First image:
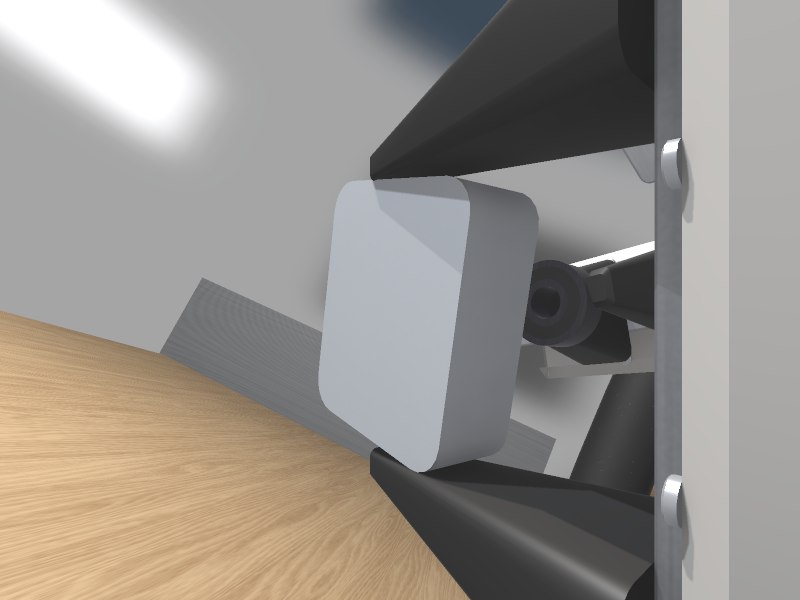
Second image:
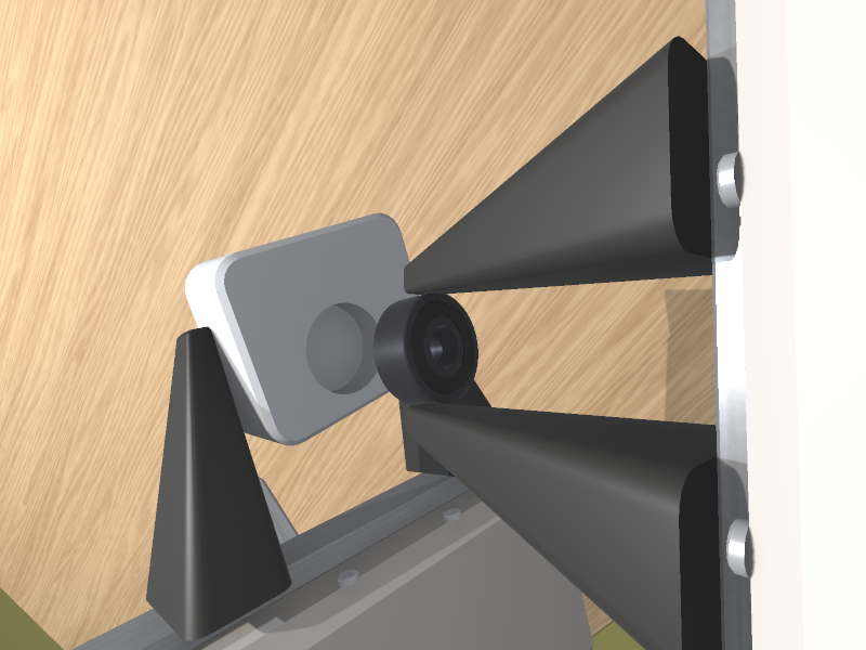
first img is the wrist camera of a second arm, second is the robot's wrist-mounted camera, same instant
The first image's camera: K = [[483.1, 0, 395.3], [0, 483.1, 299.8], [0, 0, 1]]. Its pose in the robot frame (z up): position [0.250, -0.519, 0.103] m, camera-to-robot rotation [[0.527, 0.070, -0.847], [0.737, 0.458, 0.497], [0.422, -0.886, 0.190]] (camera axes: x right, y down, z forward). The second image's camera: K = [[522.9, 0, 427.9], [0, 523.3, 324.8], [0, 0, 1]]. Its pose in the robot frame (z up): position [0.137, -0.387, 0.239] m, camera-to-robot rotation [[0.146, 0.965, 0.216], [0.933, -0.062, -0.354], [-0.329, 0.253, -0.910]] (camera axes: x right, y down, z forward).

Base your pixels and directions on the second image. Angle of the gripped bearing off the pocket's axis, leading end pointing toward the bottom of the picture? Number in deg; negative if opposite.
7
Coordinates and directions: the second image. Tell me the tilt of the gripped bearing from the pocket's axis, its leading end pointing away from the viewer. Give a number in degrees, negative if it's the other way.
-3
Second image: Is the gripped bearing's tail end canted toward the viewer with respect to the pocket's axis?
No
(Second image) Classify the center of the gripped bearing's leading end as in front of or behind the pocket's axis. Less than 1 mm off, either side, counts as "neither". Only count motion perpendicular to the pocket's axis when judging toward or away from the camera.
In front
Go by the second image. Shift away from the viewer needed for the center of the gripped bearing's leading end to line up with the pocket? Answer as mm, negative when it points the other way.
1.8
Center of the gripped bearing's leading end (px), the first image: (545, 302)
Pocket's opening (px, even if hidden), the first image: (469, 308)
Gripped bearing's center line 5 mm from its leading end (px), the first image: (555, 304)
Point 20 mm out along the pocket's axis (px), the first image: (526, 309)
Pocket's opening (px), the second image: (346, 348)
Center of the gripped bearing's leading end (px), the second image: (413, 351)
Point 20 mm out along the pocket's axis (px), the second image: (397, 349)
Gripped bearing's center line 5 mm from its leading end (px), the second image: (431, 348)
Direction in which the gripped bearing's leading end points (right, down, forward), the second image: [-0.72, 0.14, 0.68]
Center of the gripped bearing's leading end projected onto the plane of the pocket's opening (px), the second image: (340, 349)
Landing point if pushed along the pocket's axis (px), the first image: (469, 300)
